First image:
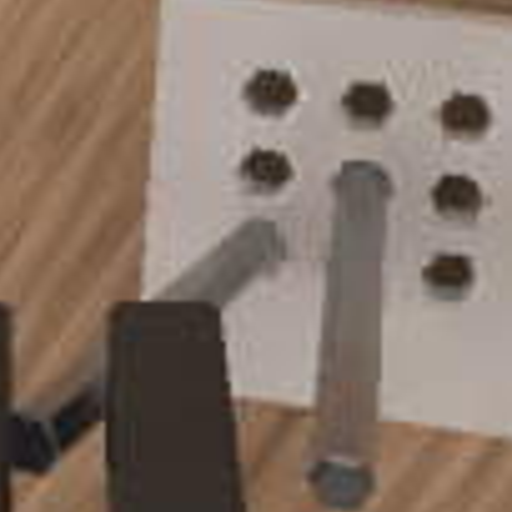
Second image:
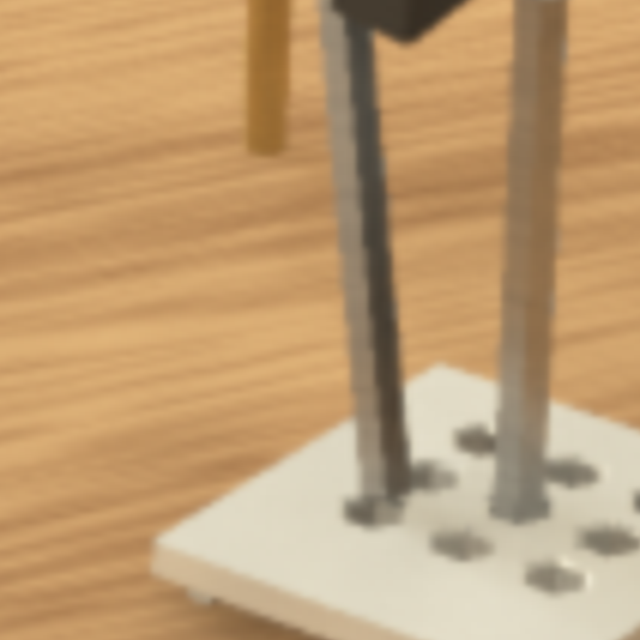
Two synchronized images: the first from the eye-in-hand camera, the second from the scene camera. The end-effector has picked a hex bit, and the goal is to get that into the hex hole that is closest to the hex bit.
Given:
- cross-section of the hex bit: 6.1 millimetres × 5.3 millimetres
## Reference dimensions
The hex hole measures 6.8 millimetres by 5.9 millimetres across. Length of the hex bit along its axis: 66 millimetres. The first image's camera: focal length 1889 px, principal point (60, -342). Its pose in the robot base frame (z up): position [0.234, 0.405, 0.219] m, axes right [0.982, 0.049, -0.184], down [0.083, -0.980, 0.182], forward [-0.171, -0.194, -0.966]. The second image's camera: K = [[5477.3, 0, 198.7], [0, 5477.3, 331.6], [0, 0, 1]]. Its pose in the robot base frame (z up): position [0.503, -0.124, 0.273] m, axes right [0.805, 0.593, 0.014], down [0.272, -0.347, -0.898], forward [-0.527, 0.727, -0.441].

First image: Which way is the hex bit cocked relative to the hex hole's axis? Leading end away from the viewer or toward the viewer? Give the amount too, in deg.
8.4° away
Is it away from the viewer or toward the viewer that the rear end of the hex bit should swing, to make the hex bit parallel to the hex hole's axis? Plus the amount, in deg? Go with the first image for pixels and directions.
8.4° away
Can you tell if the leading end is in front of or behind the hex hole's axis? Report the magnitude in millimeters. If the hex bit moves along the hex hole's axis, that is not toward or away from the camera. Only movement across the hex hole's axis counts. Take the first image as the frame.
2 mm in front
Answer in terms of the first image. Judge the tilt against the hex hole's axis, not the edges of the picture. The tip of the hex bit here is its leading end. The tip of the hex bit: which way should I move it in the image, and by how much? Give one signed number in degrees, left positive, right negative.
15.1°
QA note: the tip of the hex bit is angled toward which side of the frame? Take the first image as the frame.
Right
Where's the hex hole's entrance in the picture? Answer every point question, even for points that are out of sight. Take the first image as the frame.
(260, 253)
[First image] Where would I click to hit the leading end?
(262, 240)
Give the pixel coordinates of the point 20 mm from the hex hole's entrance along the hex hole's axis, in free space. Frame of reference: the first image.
(245, 341)
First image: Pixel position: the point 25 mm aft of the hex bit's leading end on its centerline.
(190, 304)
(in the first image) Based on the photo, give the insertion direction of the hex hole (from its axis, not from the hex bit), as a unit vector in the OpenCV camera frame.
[0.18, -0.18, 0.97]
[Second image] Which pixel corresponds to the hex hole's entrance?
(373, 511)
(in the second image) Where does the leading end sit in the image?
(387, 496)
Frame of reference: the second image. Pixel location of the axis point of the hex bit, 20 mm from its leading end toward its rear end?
(371, 307)
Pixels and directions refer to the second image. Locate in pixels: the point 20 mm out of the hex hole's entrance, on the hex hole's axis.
(378, 337)
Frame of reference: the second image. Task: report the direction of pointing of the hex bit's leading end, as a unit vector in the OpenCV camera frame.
[0.09, 0.98, 0.17]
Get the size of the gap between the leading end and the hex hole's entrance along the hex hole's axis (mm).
1
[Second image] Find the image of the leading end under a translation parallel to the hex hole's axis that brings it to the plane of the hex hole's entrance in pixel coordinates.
(387, 503)
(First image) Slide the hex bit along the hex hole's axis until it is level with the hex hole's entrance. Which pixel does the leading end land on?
(263, 237)
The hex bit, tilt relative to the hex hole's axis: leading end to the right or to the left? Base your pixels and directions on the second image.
right
